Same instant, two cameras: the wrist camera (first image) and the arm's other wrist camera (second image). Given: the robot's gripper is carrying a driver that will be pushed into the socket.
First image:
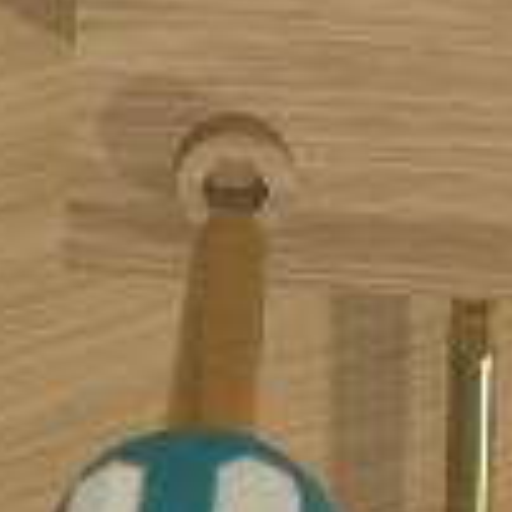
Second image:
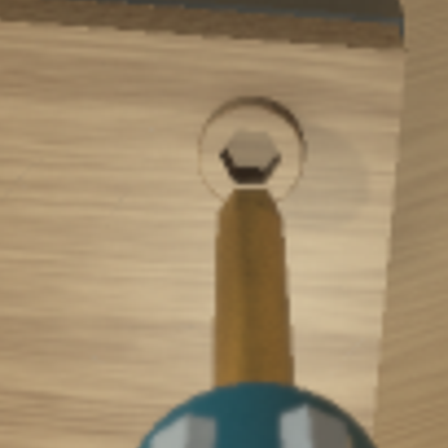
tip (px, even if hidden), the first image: [231, 238]
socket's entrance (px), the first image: [234, 190]
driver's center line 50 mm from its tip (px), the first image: [213, 403]
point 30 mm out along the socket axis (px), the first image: [235, 285]
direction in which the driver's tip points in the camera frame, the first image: [0.00, -0.29, 0.96]
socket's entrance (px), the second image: [250, 157]
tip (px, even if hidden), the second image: [249, 214]
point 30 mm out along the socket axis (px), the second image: [244, 208]
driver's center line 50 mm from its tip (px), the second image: [253, 359]
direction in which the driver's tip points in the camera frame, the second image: [-0.08, -0.33, 0.94]
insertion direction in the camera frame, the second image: [-0.04, -0.25, 0.97]
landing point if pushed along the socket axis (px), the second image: [254, 175]
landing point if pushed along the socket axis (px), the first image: [230, 170]
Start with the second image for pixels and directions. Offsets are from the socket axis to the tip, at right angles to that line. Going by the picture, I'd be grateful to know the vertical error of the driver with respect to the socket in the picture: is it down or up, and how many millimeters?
Down, 3 mm
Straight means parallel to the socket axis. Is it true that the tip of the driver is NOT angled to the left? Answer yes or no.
no
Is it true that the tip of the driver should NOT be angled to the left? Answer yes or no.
yes
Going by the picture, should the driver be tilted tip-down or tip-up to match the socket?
tip-down
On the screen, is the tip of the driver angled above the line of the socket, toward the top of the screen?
Yes
